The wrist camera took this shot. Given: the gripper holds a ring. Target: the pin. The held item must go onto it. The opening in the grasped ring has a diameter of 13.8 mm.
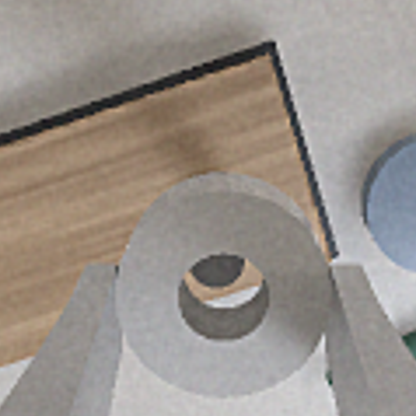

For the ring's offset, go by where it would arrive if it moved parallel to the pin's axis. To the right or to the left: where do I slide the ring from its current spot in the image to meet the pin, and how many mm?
To the left, 1.3 mm

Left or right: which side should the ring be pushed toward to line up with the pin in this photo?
left

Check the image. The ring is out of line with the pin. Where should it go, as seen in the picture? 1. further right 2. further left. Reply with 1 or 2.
2
